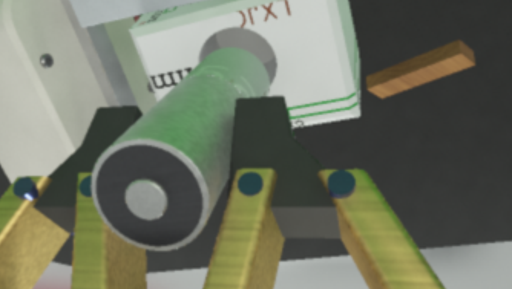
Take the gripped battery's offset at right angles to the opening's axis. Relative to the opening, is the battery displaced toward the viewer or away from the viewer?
Away from the viewer
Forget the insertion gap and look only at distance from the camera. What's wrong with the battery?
Too far from the camera.
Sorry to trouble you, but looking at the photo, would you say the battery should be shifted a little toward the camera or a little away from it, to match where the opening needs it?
toward
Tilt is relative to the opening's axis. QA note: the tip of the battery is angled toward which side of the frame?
Right
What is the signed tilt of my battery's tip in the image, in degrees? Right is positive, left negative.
5°
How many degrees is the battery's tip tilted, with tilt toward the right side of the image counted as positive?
5°
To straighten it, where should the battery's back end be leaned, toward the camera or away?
It should be leaned away from the camera.
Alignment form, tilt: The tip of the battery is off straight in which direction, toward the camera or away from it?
The tip is off straight by 9° away from the camera.
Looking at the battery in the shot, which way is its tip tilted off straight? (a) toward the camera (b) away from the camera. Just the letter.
b
